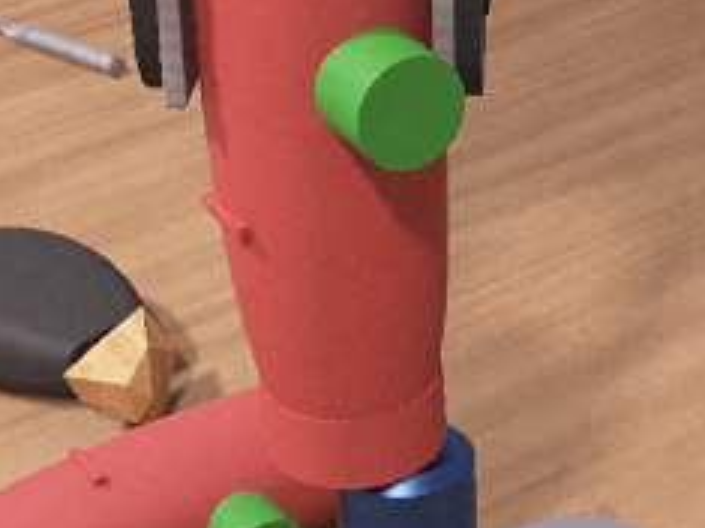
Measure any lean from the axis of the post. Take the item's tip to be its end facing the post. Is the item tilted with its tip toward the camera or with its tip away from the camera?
It's tilted 2° with its tip away from the camera.
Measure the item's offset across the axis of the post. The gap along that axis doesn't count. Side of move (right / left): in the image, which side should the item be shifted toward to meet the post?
Right
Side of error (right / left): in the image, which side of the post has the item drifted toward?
Left
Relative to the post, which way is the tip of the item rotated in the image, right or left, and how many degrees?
Right, 2 degrees
